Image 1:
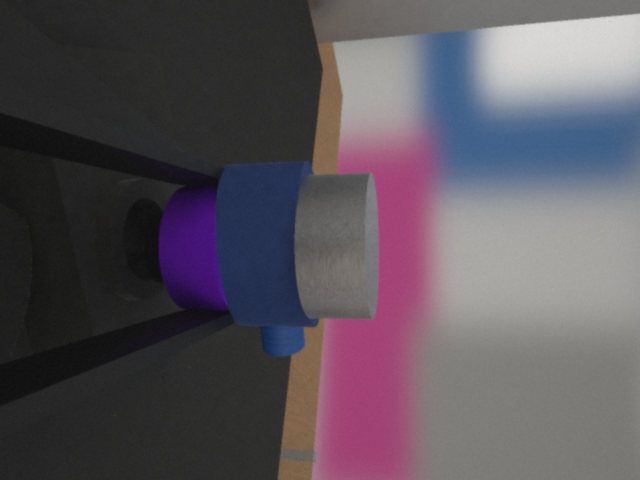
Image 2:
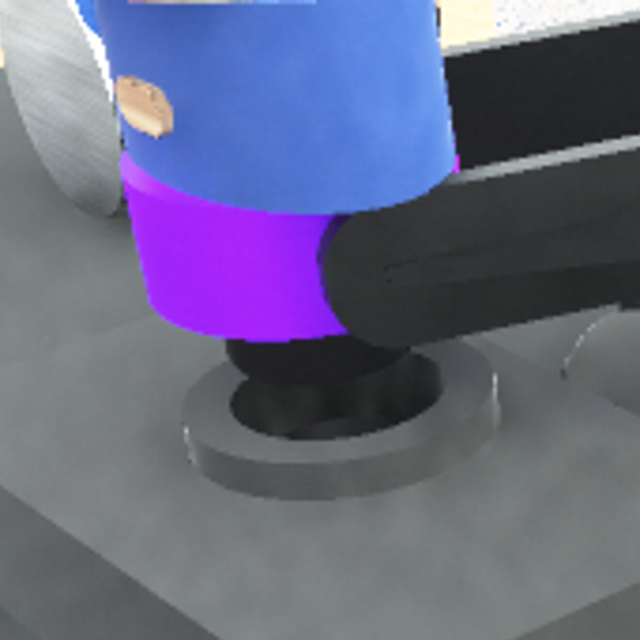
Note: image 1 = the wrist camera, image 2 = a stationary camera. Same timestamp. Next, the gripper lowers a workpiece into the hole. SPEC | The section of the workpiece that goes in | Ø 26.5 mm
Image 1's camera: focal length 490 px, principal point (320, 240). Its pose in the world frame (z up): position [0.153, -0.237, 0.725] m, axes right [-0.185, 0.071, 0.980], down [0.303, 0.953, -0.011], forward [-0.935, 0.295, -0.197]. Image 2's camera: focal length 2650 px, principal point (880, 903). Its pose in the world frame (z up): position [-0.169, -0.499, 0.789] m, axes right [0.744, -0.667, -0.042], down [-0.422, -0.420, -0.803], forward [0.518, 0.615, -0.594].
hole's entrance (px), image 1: (147, 239)
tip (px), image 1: (162, 247)
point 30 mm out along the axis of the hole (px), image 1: (225, 238)
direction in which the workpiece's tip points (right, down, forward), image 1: [-0.98, 0.01, 0.20]
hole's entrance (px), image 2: (338, 391)
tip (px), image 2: (323, 346)
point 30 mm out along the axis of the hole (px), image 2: (301, 185)
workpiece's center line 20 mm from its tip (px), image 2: (298, 209)
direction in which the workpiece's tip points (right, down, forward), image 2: [0.04, 0.80, 0.59]
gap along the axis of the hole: 5.7 mm
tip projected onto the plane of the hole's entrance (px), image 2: (330, 383)
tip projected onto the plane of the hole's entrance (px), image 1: (148, 247)
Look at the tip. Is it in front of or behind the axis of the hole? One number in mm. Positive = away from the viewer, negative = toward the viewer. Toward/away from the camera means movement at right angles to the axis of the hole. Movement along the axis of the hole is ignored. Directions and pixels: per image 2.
3.0
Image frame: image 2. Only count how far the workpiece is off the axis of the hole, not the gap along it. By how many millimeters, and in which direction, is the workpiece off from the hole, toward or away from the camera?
3.0 mm away from the camera
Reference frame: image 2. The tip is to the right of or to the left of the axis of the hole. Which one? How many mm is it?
0.9 mm left
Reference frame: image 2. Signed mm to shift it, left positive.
-0.9 mm
